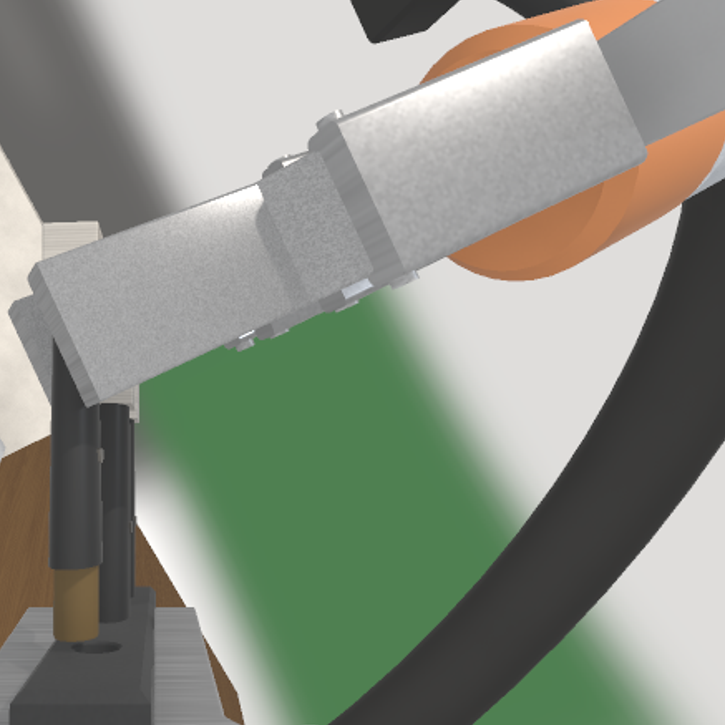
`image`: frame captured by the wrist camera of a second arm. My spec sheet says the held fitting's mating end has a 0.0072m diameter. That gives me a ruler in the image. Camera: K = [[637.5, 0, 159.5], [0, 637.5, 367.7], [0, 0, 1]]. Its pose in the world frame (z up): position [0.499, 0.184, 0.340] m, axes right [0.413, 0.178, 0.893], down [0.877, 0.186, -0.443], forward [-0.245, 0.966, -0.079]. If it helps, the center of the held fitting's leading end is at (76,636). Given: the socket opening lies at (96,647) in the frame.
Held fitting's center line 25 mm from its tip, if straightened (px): (79,476)
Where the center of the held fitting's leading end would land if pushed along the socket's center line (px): (75,648)
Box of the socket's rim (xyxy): [72, 641, 120, 652]
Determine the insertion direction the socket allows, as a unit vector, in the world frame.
[0.91, 0.00, -0.42]
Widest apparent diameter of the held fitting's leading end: 45 px
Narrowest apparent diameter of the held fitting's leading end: 11 px
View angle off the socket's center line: 77 deg
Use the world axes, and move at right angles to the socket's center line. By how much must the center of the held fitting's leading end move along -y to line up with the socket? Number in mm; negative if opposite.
-1.6
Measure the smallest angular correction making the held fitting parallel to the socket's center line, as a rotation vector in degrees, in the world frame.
[-1, 1, -1]
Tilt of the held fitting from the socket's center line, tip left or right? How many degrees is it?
1 deg right
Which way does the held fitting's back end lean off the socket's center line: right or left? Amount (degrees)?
1 deg left
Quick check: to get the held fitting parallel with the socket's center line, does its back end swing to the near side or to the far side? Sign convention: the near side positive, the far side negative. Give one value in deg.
-1
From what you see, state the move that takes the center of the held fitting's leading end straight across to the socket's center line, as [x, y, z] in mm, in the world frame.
[1.2, 1.6, 2.6]
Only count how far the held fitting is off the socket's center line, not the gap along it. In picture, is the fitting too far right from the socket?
No
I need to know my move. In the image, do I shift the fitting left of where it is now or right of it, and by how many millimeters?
Right of it, 3.2 mm
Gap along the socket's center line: 1.8 mm
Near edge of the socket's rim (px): (96,652)
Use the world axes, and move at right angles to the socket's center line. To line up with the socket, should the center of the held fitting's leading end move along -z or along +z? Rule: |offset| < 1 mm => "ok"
+z
